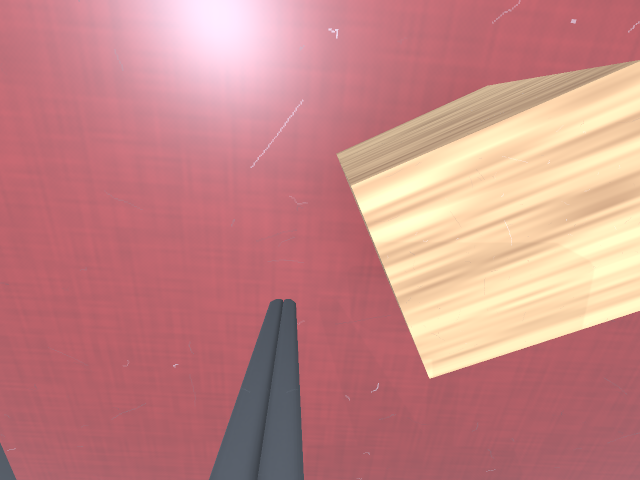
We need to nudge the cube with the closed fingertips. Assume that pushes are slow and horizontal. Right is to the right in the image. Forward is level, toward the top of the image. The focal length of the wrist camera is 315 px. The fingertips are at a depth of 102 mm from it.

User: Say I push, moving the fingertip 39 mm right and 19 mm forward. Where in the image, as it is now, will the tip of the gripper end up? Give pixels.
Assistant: (409, 253)

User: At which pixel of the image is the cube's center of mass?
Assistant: (462, 213)

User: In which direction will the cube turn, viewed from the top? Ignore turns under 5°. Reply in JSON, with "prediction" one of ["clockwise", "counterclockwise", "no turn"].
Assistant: {"prediction": "no turn"}
